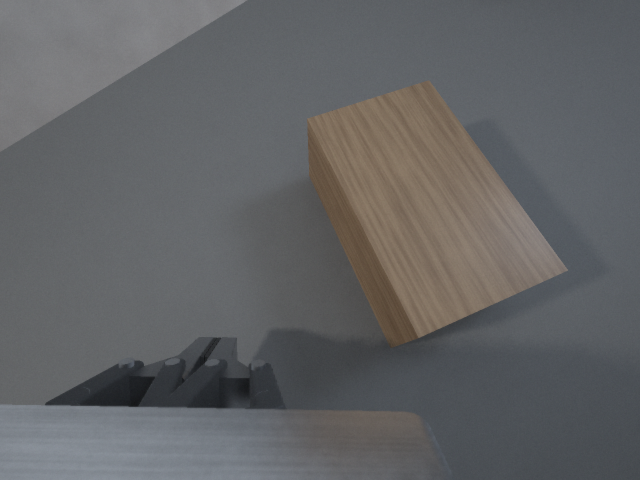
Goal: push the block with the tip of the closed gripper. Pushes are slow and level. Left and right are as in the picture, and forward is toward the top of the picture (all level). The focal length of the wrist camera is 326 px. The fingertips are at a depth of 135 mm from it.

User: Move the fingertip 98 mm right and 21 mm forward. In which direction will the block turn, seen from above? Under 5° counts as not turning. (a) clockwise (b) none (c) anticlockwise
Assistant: c

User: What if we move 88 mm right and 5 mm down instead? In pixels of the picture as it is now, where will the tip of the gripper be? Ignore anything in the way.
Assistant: (428, 360)
